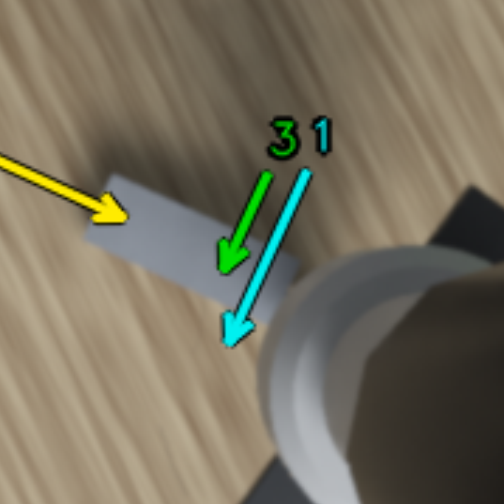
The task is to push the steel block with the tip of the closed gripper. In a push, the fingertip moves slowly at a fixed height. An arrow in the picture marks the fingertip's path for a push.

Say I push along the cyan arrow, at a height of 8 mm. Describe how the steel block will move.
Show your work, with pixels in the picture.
The push goes from [306, 172] to [229, 340].
In the picture, it goes mostly down.
The center of mass is at [190, 250].
The push's line passes right of the center of mass.
Pushing down, right of the center of mass, turns it clockwise.
Answer: It slides, and turns clockwise by about 50° (seen from above).
